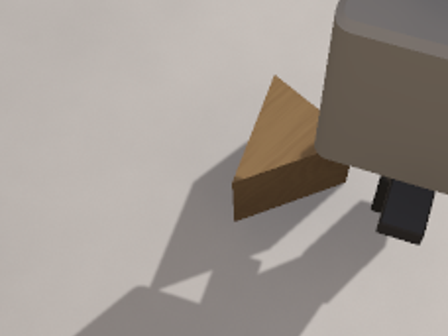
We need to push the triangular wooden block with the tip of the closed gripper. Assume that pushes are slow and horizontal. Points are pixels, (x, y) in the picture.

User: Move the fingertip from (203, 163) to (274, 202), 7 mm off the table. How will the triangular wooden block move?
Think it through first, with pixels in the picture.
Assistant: In the picture, it goes mostly right.
The center of mass is at (286, 154). Projected to the push's height, it's at (285, 165).
The push's line passes below the center of mass.
Pushing right, below the center of mass, turns it counterclockwise.
Answer: It slides, and turns counterclockwise by about 45° (seen from above).
